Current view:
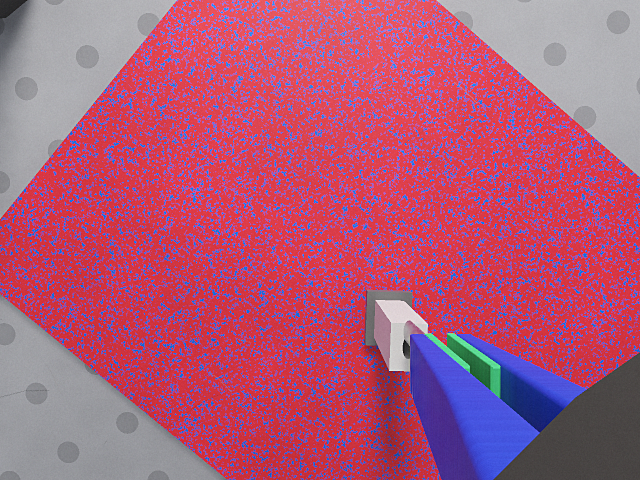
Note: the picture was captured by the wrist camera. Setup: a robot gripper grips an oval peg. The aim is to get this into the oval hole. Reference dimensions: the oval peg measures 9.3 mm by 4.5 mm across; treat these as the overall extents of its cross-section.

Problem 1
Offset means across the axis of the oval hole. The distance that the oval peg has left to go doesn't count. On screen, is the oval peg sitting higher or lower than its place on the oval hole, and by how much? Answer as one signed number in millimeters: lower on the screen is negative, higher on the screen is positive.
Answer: +6.5 mm
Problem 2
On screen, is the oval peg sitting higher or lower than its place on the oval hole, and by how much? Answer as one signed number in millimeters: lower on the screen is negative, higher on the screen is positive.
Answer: +6.5 mm
